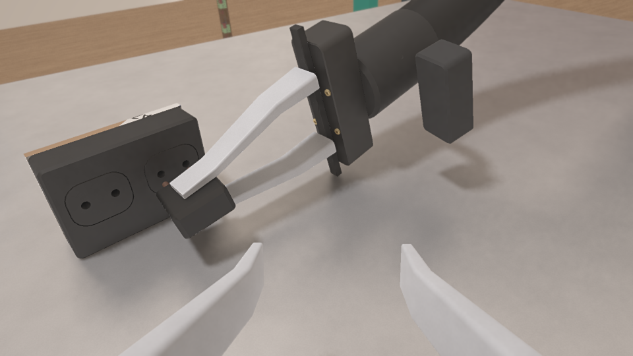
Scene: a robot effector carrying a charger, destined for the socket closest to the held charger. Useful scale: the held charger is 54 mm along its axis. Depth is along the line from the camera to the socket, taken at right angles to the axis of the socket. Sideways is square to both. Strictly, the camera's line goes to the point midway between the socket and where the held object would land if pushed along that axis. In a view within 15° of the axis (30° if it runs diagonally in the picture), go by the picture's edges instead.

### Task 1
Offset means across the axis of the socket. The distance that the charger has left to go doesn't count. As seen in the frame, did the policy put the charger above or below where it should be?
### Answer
Below
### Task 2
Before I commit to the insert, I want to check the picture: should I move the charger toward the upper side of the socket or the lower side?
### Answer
Move it toward the upper side in the picture.
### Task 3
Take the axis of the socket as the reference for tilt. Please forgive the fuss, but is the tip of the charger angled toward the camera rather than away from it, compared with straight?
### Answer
No
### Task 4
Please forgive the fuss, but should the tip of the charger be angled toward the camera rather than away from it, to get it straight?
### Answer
Yes
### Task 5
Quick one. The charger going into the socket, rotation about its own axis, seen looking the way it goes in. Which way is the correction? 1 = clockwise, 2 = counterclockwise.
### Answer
1
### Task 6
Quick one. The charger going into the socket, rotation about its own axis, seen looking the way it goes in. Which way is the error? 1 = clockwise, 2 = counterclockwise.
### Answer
2
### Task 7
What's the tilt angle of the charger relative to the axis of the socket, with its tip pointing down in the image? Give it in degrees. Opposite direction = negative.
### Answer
-6
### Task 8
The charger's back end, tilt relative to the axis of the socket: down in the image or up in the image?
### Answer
down
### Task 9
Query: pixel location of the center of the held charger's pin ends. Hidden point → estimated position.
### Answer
(177, 176)
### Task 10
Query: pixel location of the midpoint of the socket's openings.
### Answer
(173, 169)
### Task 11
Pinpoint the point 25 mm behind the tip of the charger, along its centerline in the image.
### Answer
(190, 193)
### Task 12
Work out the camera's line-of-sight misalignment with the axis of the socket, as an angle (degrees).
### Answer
34
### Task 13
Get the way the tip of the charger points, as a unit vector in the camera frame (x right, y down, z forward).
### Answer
[-0.56, -0.43, 0.71]
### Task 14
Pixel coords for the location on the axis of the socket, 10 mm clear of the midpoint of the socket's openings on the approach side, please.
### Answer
(180, 174)
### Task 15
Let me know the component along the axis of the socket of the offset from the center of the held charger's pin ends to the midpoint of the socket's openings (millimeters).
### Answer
11.5
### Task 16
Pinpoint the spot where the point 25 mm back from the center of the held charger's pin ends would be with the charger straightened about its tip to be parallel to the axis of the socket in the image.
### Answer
(194, 191)
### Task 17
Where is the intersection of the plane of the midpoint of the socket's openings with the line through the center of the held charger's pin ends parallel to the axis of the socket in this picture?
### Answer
(170, 170)
